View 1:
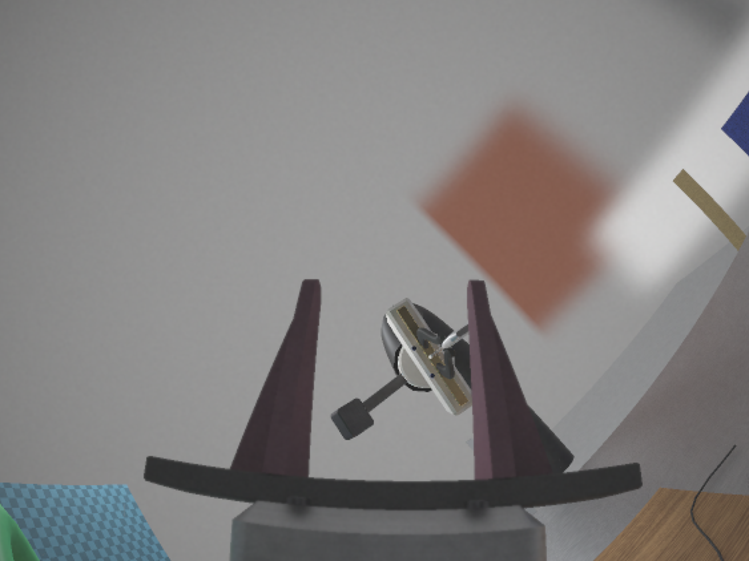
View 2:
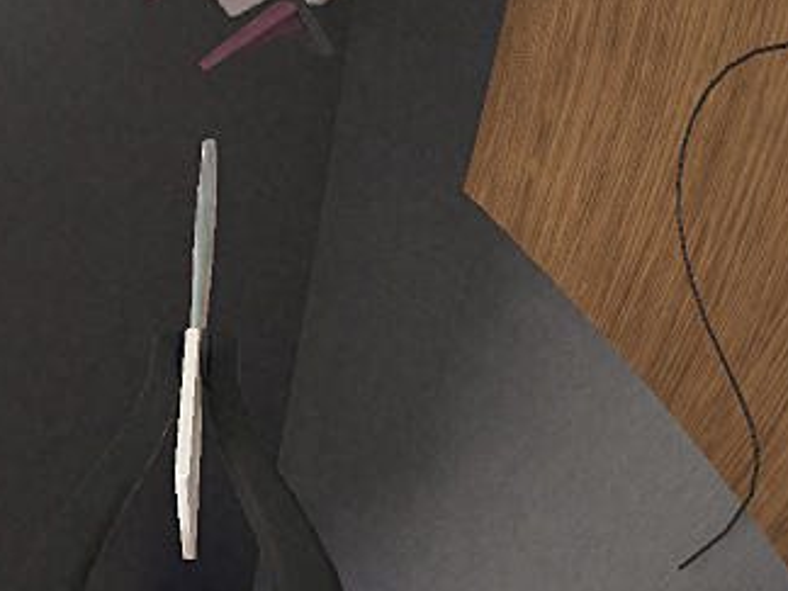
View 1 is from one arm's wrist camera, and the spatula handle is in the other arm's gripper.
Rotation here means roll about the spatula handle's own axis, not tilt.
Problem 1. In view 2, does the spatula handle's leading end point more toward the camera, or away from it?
Away
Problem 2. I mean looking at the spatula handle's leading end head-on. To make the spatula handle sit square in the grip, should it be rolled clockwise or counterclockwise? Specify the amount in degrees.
Clockwise, 1°
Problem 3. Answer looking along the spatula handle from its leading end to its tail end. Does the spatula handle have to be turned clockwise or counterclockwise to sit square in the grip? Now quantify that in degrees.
Clockwise, 1°
